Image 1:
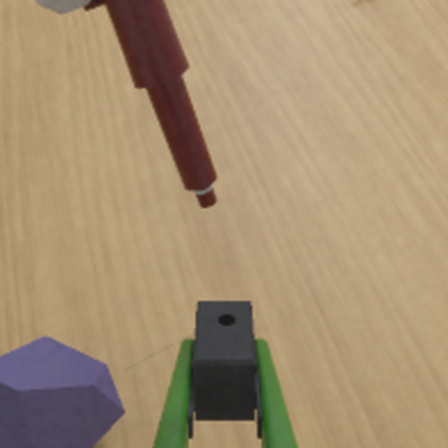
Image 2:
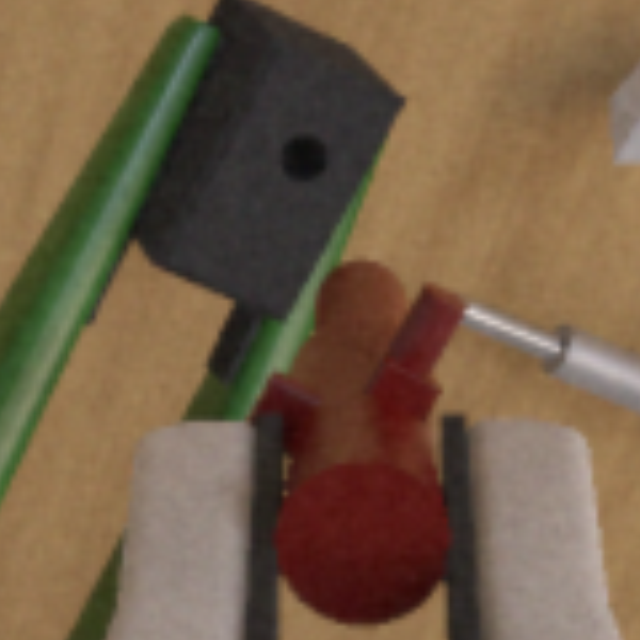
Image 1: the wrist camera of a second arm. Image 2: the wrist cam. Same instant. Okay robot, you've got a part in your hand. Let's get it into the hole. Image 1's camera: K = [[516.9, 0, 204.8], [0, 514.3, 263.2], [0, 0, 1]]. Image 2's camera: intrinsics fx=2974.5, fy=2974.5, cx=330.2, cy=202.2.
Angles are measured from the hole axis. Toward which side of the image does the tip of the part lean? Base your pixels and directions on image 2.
Right

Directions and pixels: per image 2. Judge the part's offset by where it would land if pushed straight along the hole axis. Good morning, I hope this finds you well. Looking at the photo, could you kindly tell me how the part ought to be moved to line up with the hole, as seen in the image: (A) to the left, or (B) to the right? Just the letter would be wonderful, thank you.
B

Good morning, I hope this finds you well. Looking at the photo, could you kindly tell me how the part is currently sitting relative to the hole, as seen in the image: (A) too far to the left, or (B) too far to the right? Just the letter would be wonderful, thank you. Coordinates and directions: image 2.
A

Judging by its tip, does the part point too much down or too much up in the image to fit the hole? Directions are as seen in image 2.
down

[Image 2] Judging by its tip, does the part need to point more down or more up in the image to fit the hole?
up
